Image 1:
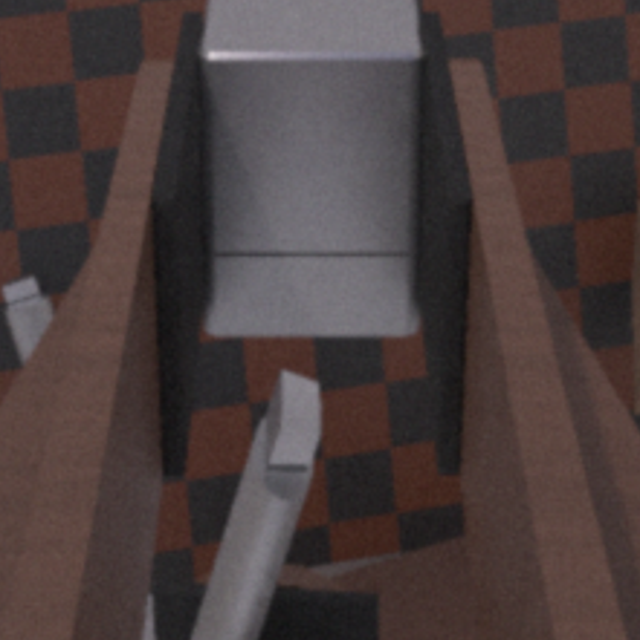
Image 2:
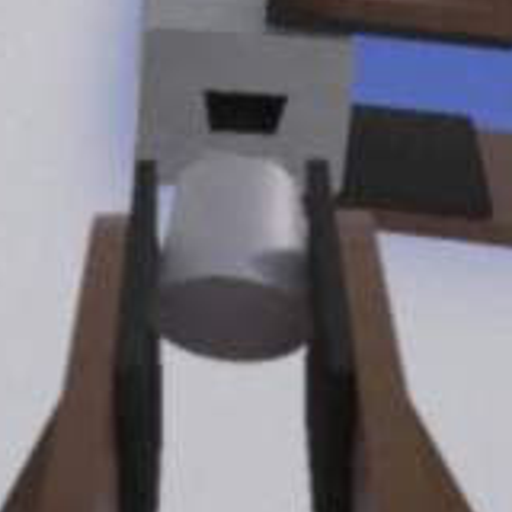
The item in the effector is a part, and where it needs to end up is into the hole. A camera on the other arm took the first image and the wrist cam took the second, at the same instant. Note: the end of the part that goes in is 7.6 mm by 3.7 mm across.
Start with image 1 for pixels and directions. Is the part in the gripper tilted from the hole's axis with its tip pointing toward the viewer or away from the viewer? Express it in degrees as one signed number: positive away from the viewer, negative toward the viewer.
-5

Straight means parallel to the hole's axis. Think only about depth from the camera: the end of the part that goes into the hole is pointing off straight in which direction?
Toward the camera

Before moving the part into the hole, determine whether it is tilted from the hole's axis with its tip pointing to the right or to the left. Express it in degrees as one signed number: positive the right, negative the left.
+15

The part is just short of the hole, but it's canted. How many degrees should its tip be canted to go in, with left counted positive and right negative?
+15°

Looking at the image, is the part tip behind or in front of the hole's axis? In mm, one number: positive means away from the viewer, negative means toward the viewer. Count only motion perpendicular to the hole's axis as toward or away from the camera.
+1.3

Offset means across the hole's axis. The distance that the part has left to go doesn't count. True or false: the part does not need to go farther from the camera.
True
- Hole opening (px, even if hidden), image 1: [311, 261]
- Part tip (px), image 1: [300, 402]
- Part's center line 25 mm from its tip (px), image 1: [233, 608]
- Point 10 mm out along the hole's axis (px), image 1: [311, 362]
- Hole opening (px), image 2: [244, 113]
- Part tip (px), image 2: [239, 172]
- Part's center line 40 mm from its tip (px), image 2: [231, 298]
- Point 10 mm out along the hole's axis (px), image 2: [249, 158]
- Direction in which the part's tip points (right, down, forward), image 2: [0.05, -0.03, 1.00]
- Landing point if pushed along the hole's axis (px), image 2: [231, 103]
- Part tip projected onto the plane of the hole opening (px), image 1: [300, 252]
